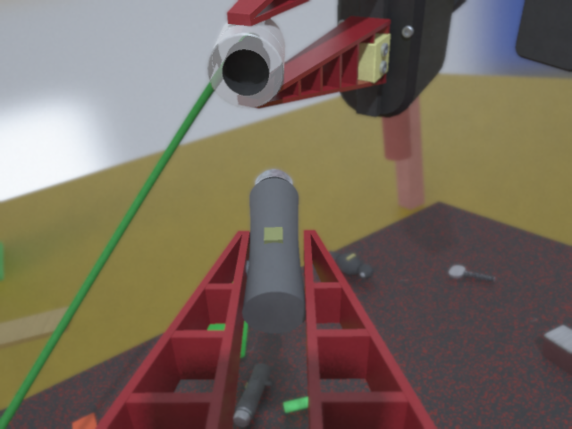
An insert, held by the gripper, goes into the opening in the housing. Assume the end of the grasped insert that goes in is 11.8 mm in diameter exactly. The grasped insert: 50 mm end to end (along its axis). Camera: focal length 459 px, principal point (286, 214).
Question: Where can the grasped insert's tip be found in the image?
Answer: (273, 182)
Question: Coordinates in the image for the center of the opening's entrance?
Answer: (245, 73)
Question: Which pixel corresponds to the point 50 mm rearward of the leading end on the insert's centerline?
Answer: (275, 312)
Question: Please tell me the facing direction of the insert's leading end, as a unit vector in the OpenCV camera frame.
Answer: [-0.03, -0.63, 0.77]
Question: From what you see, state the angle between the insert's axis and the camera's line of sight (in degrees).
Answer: 35°
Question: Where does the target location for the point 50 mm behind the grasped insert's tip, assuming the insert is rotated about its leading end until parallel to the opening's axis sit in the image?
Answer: (265, 307)
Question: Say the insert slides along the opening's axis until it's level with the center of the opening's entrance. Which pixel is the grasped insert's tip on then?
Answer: (275, 165)
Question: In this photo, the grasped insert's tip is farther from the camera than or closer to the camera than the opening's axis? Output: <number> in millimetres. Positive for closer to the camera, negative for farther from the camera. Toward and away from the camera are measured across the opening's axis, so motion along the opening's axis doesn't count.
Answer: -28.9
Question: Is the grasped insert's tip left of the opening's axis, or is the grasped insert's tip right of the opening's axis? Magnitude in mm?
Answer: right, 12.5 mm
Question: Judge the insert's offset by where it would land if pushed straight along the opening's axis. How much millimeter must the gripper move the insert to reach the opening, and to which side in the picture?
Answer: 12.5 mm to the left
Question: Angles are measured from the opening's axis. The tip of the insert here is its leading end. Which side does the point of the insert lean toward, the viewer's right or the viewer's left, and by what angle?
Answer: The viewer's left, 3°
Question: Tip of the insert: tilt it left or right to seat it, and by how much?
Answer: Right by 3°
